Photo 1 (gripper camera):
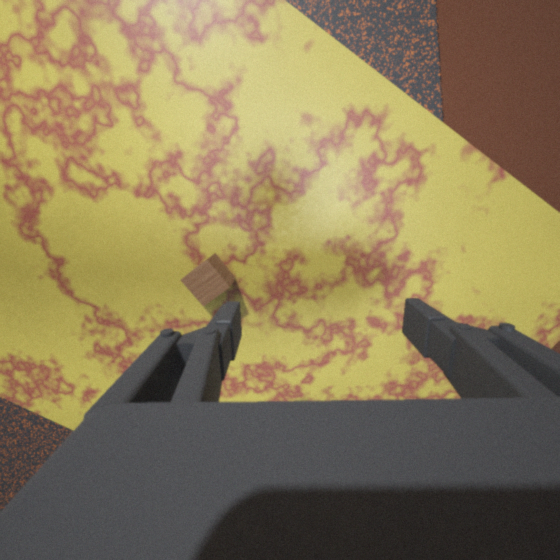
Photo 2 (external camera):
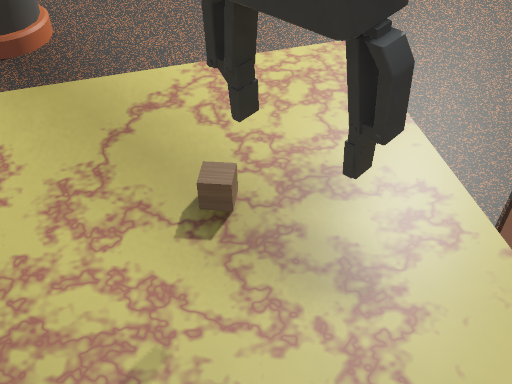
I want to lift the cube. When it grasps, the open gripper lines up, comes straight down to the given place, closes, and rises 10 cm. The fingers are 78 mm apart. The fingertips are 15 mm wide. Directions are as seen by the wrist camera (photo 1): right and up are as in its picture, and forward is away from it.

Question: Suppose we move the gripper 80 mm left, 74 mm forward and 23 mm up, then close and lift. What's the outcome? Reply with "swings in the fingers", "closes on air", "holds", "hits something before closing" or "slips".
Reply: holds
